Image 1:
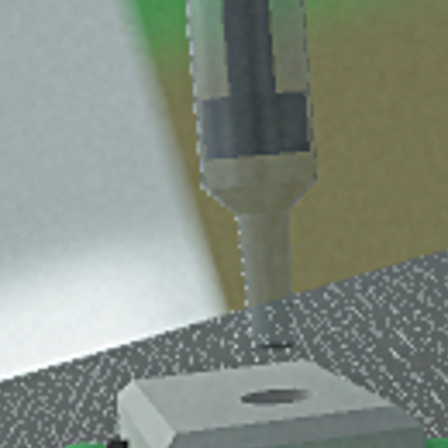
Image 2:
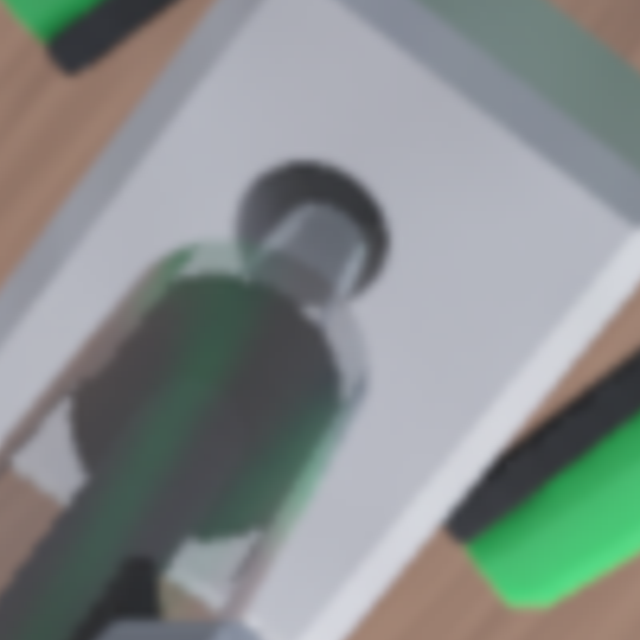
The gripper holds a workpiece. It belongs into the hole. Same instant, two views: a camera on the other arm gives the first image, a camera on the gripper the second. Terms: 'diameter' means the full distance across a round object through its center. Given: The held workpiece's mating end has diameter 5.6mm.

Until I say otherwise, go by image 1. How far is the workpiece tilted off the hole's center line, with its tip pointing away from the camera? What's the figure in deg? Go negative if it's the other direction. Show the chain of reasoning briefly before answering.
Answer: If it were straight, the workpiece would be seen about 81° from end-on
It's seen about 81° from end-on
Its rear end leans 81 - 81 = 0°
=> 0

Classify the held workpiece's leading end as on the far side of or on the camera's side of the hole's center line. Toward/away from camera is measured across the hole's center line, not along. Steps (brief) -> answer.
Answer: Image 1: tip at (273, 346), hole at (278, 396)
Image 2: tip at (321, 245), hole at (311, 234)
Let g be the gap along the axis, d the offset away from image 1's camera, and s the offset to the right in image 1
s ≈ -0.1 mm
In image 1 it looks 5.3 mm out along the axis: 0.98 g + 0.19 d = 5.3
In image 2 it looks 0.2 mm out along the axis: 0.4 g + 0.88 d - 0.24 s = 0.2
Solving: g = 5.9 mm, d = -2.5 mm
=> camera's side
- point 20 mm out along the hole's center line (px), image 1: (263, 212)
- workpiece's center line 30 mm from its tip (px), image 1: (250, 61)
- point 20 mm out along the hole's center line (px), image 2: (213, 367)
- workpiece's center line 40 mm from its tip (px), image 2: (105, 554)
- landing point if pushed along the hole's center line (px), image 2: (346, 210)
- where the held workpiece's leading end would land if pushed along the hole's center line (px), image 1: (277, 400)

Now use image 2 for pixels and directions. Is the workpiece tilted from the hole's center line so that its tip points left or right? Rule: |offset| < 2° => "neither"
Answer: neither

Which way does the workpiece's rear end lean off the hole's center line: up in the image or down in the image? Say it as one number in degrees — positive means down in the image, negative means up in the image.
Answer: 0

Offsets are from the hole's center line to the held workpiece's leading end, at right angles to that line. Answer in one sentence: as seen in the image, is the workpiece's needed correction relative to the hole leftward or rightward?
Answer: Its needed correction is leftward.

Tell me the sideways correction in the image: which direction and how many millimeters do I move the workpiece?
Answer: Left, 2.0 mm
